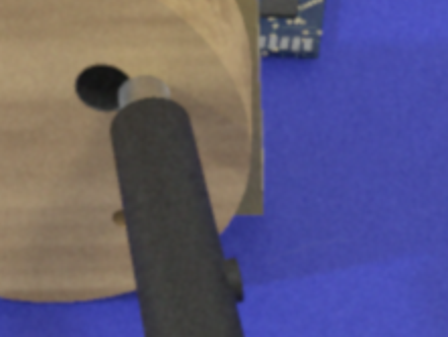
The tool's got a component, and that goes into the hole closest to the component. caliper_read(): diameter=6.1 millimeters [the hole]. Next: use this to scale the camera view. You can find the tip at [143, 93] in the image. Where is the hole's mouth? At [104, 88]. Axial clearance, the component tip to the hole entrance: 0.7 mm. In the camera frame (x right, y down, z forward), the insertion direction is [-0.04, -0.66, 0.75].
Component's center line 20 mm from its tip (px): [171, 225]
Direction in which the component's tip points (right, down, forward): [-0.24, -0.70, 0.68]
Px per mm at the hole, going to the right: 9.3
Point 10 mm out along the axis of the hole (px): [94, 145]
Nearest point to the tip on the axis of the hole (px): [103, 92]
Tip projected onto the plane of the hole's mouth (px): [143, 90]

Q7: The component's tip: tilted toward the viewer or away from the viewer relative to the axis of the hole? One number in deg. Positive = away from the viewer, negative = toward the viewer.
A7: -2

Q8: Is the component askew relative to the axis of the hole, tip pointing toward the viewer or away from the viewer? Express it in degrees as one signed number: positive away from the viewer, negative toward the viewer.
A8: -2

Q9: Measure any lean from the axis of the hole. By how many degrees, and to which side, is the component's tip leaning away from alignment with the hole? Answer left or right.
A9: 12 degrees, left

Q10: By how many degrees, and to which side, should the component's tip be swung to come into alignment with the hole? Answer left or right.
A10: 12 degrees, right
